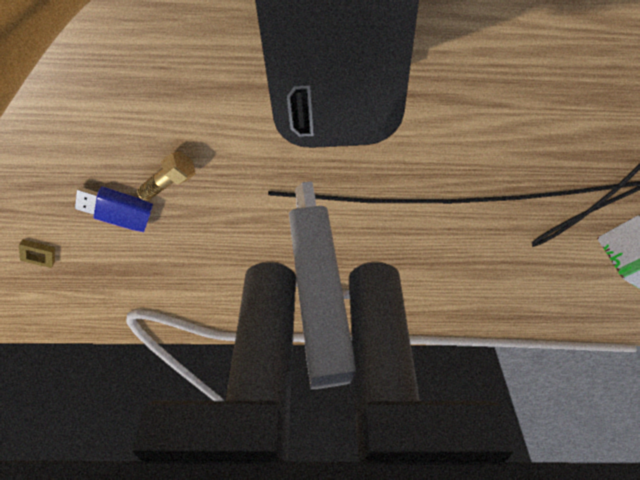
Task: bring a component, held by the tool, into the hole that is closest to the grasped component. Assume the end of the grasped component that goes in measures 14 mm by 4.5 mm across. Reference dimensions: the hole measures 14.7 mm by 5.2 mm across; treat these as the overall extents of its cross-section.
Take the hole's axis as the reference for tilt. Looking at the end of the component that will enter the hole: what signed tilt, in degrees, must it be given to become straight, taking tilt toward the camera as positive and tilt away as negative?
-13°
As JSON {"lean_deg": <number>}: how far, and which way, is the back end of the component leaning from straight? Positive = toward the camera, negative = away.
{"lean_deg": -13}
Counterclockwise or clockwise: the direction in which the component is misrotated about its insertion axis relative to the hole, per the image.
clockwise
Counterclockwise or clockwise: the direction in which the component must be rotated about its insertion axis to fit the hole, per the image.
counterclockwise
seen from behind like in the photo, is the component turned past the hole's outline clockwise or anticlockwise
clockwise
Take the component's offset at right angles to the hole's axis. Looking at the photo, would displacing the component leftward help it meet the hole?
Yes
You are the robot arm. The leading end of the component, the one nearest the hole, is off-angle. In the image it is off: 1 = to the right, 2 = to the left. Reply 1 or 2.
2
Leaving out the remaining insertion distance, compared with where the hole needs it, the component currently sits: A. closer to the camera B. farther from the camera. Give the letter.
B
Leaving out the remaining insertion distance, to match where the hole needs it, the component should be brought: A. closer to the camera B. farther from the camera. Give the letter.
A
